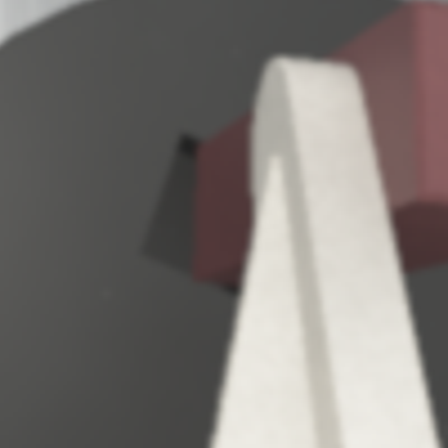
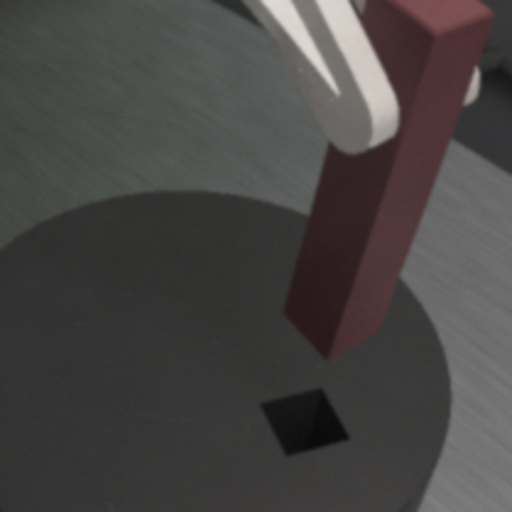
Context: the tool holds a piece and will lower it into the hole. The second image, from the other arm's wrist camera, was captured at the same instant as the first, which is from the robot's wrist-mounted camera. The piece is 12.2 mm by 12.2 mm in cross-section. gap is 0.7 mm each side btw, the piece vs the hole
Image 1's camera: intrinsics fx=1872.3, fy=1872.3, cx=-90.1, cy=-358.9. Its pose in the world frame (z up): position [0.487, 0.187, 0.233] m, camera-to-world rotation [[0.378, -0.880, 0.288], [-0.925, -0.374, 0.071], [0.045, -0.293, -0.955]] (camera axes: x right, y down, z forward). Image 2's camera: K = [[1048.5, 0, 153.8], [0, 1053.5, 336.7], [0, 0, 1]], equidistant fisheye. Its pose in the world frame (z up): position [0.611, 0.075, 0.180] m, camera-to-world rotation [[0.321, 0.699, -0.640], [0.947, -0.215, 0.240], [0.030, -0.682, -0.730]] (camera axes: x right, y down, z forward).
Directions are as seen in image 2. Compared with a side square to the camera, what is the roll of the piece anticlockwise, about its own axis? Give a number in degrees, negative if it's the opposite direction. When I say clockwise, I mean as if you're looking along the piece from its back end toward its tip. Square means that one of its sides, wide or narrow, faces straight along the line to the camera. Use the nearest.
-34.6

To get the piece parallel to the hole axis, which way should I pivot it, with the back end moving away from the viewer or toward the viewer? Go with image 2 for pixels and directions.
away

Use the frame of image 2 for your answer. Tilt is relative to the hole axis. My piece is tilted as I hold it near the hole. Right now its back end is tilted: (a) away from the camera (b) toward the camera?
b

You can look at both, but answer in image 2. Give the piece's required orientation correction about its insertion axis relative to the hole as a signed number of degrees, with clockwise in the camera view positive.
16.6°

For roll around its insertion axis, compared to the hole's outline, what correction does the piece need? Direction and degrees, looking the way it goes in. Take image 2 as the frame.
Clockwise 16.6°

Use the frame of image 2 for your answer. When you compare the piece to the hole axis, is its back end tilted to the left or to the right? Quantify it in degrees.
4.3° right

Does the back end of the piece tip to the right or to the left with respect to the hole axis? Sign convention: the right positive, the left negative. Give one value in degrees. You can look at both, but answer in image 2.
4.3
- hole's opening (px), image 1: (220, 217)
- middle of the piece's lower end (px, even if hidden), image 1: (258, 220)
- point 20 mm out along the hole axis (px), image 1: (261, 217)
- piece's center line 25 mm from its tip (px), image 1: (328, 189)
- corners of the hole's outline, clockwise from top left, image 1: (182, 132), (299, 181), (258, 305), (139, 254)
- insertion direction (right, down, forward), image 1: [-0.04, 0.29, 0.96]
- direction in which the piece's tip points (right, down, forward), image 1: [-0.06, 0.39, 0.92]
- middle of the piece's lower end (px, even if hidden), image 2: (329, 324)
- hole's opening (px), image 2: (304, 421)
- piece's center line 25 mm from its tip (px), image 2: (362, 225)
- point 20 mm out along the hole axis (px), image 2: (319, 351)
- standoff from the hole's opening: 26 mm
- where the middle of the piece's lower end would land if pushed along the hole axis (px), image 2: (309, 416)
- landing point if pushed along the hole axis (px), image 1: (205, 219)

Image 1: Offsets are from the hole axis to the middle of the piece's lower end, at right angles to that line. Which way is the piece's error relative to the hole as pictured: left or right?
Left
